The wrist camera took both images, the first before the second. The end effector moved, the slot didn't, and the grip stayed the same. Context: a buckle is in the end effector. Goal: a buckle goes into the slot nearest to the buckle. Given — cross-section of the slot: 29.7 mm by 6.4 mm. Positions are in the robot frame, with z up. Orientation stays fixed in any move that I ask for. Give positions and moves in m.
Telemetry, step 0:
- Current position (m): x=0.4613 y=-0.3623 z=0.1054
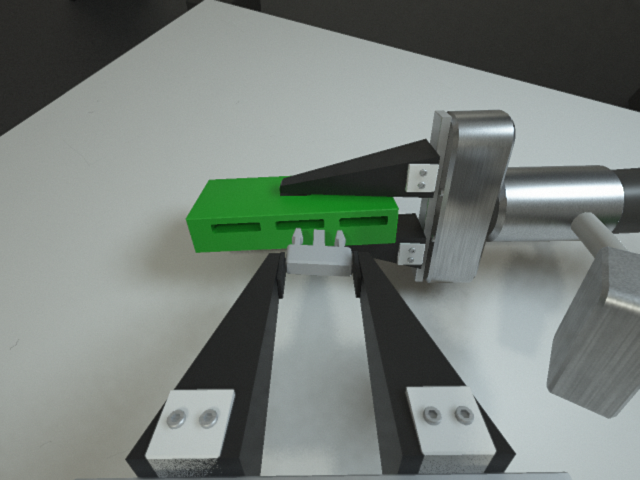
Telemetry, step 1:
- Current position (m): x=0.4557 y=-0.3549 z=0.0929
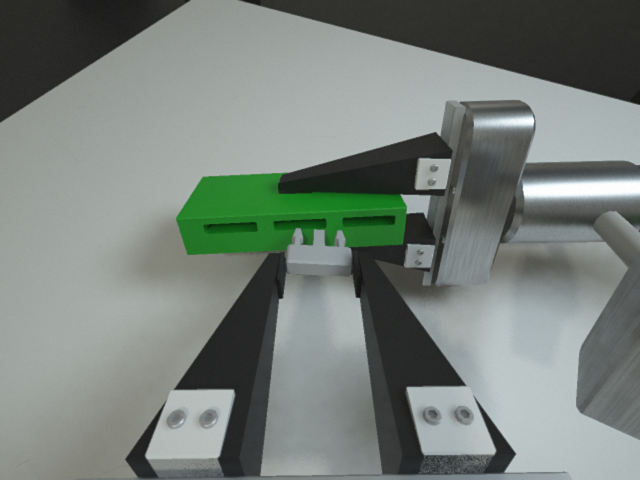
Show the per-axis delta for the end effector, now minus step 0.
x=-0.0056 y=0.0074 z=-0.0125
